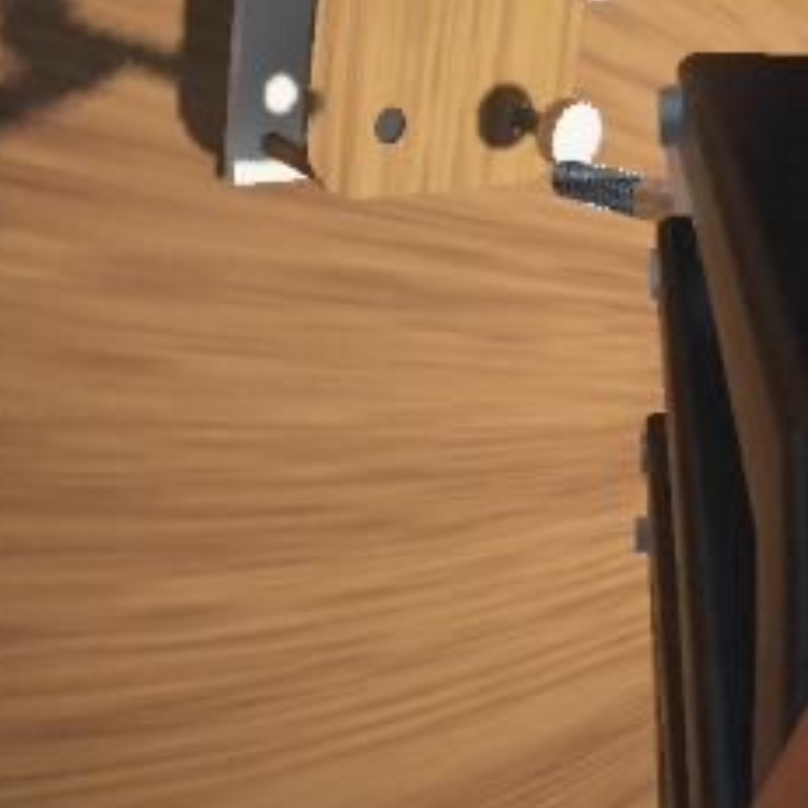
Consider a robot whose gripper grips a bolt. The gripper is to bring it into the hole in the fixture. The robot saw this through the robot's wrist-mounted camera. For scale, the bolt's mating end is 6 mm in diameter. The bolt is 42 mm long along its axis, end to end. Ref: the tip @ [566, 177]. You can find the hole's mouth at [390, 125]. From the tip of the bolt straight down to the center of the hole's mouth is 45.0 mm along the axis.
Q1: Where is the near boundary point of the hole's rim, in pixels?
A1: [375, 120]
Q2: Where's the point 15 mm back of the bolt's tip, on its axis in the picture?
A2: [619, 191]
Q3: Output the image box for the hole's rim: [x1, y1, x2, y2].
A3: [374, 107, 405, 144]
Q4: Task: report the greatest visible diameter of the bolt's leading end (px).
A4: 37
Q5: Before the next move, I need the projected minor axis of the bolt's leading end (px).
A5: 32
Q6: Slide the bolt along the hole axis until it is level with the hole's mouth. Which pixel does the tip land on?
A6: [403, 118]
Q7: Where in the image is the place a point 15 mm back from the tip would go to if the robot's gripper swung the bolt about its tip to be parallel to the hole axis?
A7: [639, 203]
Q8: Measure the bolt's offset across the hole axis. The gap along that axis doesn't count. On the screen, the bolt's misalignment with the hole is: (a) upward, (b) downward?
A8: (a) upward
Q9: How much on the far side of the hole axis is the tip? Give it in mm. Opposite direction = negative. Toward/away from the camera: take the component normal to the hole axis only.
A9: 2.3
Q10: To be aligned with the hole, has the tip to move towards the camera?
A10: yes
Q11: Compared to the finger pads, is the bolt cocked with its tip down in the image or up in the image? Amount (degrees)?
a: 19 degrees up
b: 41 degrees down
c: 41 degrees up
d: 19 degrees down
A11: d
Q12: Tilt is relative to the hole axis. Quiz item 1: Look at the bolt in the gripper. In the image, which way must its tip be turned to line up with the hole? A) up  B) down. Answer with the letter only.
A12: A
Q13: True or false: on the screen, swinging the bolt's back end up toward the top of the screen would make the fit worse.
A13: True
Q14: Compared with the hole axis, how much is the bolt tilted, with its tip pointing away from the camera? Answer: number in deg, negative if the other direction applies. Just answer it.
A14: 17
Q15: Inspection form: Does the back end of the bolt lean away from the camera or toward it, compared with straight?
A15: The back end leans 17° toward the camera.
